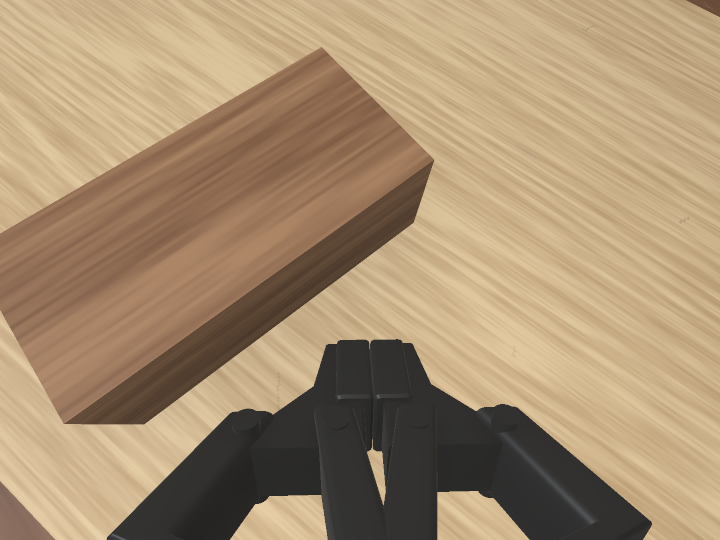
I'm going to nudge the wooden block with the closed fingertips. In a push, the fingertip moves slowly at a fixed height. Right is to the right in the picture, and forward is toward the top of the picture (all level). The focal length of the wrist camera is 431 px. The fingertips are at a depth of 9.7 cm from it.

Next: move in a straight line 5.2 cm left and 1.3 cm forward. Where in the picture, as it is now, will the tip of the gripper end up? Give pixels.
(144, 307)

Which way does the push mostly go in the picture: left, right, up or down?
left

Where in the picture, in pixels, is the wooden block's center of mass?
(233, 234)

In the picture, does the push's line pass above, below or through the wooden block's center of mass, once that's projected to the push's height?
Below it

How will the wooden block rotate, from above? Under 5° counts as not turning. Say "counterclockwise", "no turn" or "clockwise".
clockwise

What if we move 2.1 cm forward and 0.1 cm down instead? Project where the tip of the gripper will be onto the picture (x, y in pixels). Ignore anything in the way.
(368, 279)

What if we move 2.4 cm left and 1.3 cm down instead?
(269, 372)

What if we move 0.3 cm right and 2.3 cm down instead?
(375, 377)

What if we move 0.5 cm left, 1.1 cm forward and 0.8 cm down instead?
(346, 325)

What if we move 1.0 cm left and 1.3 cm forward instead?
(324, 308)
